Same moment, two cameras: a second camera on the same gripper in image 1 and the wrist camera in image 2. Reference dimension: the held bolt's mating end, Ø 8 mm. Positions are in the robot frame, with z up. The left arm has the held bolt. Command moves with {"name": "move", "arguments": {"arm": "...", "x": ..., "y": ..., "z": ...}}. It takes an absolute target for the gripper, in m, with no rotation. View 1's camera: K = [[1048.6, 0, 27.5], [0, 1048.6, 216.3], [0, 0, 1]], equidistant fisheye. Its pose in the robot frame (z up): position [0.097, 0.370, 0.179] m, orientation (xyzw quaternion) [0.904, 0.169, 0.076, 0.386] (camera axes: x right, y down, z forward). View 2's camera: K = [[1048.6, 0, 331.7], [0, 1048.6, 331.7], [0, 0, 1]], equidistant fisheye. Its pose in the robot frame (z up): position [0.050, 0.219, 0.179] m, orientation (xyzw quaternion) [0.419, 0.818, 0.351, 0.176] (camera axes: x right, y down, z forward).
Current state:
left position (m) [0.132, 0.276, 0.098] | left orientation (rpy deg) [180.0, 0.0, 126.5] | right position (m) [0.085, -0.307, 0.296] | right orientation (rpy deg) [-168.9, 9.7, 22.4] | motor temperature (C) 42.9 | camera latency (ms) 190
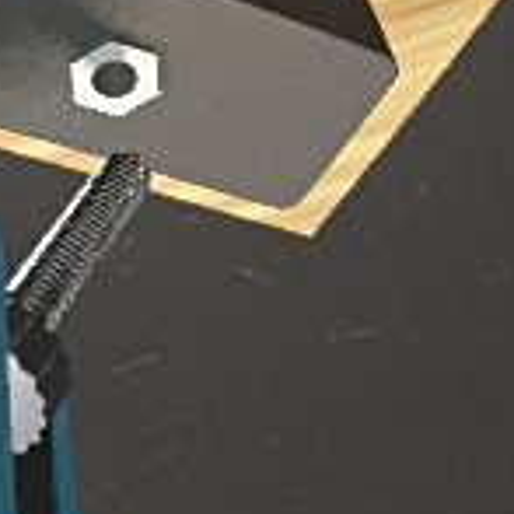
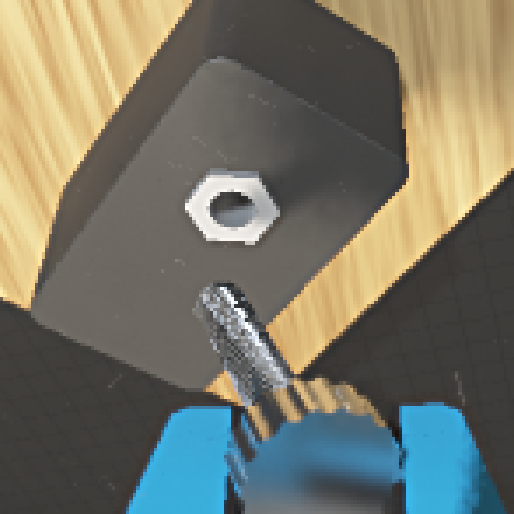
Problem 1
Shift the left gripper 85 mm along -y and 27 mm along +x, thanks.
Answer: {"name": "move", "arguments": {"arm": "left", "x": 0.159, "y": 0.191, "z": 0.098}}
